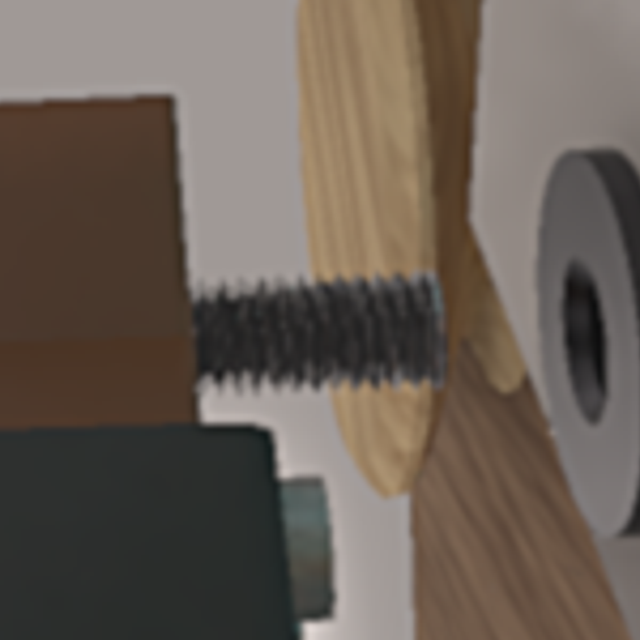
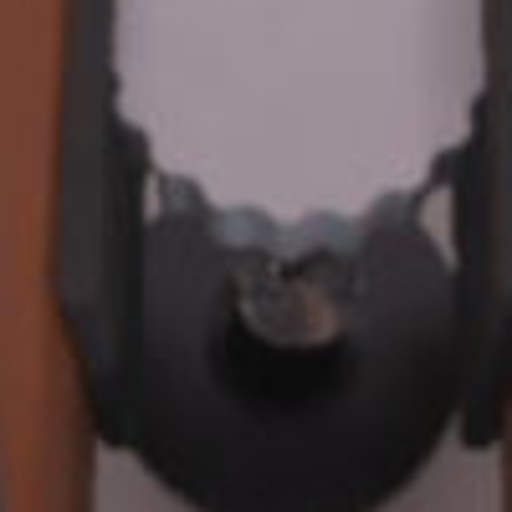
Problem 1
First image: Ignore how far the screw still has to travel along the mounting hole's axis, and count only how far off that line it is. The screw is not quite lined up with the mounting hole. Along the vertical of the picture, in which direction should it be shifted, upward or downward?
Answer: Downward
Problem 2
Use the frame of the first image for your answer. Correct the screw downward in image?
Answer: Yes
